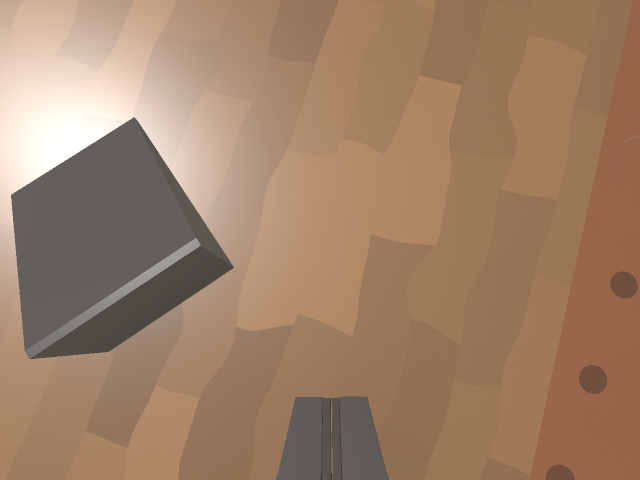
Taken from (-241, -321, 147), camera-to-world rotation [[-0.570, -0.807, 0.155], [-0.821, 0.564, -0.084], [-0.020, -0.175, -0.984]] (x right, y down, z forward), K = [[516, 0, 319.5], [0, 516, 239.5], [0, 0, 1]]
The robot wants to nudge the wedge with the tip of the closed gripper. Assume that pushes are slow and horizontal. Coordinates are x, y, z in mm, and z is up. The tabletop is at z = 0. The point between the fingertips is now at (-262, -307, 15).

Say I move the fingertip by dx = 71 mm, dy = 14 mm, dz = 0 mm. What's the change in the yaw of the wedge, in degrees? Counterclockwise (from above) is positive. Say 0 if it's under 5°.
30

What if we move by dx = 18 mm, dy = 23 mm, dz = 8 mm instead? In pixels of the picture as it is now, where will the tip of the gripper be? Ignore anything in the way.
(204, 435)
